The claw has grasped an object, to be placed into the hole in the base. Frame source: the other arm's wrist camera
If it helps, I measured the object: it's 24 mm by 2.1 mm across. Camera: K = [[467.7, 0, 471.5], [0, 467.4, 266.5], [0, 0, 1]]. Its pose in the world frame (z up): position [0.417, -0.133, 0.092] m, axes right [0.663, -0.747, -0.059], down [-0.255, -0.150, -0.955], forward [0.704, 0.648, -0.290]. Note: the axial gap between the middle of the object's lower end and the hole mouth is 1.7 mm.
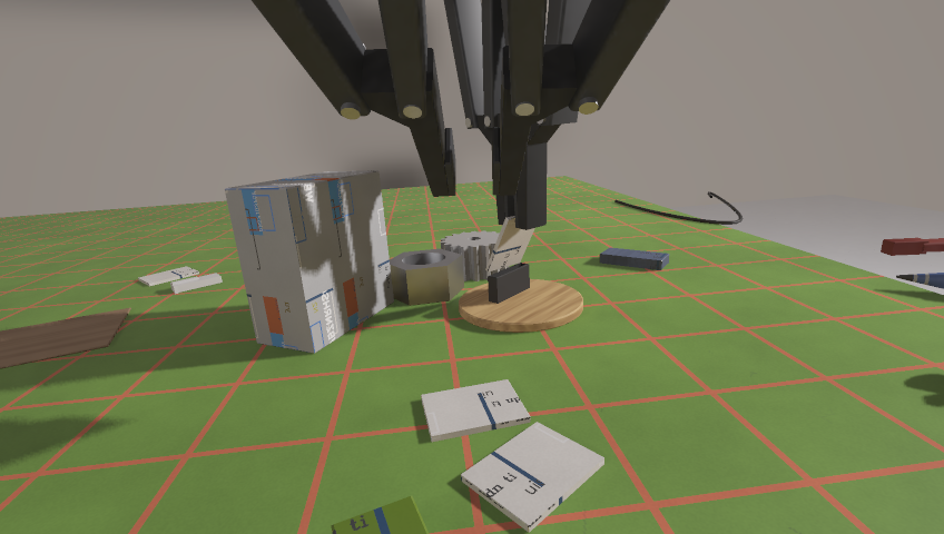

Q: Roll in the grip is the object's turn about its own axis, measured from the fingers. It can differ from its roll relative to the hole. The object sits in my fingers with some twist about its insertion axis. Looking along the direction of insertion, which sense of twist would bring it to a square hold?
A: Clockwise
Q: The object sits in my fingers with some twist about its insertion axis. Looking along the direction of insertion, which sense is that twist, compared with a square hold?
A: Counterclockwise
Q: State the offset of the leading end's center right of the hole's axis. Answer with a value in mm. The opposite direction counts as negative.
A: -3
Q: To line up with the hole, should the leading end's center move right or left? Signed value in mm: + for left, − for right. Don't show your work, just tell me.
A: -3
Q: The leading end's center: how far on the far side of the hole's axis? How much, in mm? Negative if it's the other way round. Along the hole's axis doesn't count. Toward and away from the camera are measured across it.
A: 1
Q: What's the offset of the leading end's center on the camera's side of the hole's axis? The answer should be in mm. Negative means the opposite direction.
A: -1
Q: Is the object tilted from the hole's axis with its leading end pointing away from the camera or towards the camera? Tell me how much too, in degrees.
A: away, 19°
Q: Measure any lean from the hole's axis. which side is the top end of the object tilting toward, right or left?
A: right
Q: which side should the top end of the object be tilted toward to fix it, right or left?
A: left
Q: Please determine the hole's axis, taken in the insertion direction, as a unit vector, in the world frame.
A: [0.00, 0.00, -1.00]
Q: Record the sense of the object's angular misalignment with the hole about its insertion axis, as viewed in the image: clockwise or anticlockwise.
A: clockwise
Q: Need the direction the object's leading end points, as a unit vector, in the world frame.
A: [0.01, 0.46, -0.89]
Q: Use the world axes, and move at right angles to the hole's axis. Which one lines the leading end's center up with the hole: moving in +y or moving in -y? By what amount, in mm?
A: -y, 3 mm
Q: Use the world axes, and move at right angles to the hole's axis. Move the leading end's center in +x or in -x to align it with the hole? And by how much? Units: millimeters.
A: +x, 1 mm
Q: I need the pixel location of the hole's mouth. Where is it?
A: [509, 269]
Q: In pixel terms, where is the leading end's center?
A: [503, 266]
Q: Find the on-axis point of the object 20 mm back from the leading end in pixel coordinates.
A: [516, 235]
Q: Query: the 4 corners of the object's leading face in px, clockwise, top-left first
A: [485, 269], [517, 260], [519, 263], [488, 272]
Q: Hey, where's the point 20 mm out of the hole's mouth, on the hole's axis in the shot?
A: [507, 232]
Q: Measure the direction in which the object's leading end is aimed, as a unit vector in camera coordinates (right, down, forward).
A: [-0.28, 0.77, 0.57]
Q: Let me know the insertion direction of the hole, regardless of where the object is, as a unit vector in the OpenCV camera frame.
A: [0.06, 0.96, 0.29]
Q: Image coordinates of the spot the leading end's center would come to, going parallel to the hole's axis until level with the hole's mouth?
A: [503, 269]
